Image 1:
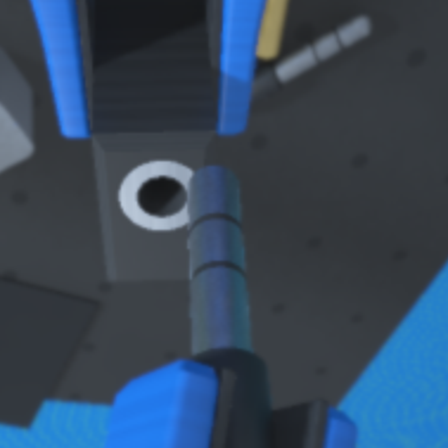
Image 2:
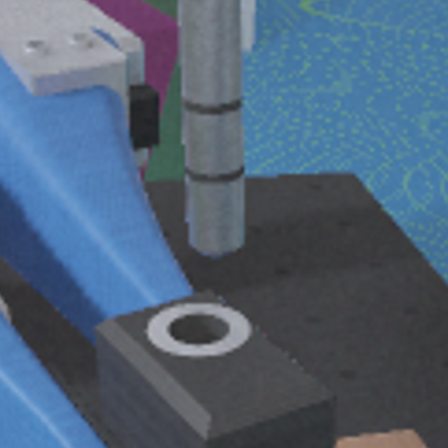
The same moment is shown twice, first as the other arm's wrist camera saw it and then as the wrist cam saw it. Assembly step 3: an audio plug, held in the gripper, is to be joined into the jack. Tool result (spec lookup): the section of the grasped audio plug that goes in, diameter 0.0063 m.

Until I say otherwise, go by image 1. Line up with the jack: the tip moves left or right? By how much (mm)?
6.6 mm left
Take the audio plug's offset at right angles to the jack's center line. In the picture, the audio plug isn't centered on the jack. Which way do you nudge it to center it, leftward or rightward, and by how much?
Leftward, 6.6 mm
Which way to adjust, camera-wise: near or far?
Far.
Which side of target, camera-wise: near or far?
Near.
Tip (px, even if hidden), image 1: (212, 182)
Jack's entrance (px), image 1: (161, 197)
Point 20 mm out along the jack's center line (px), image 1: (165, 311)
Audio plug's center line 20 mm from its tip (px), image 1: (219, 304)
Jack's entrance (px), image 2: (198, 329)
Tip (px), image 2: (217, 247)
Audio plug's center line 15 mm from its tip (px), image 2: (213, 117)
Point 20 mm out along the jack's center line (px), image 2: (194, 154)
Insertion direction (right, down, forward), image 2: [-0.01, 0.77, 0.63]
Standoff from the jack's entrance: 5.4 mm
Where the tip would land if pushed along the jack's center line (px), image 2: (217, 290)
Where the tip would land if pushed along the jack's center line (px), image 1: (210, 153)
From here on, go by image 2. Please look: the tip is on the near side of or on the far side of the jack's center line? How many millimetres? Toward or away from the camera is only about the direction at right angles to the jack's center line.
8.8 mm to the far side
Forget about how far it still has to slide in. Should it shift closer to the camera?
Yes
